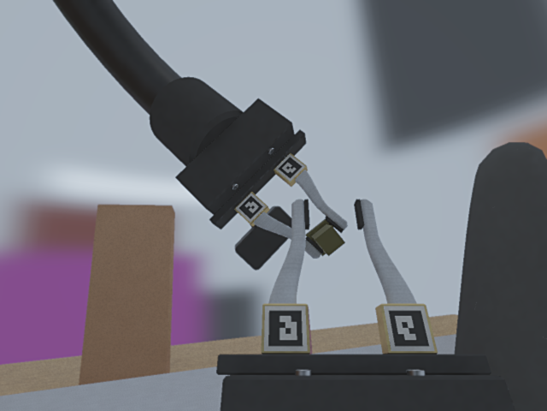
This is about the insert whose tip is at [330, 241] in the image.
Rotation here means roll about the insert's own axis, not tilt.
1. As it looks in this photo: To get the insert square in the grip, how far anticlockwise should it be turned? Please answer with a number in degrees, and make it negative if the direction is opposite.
7
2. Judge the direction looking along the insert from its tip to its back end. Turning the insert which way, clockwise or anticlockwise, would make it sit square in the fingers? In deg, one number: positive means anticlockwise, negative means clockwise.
7
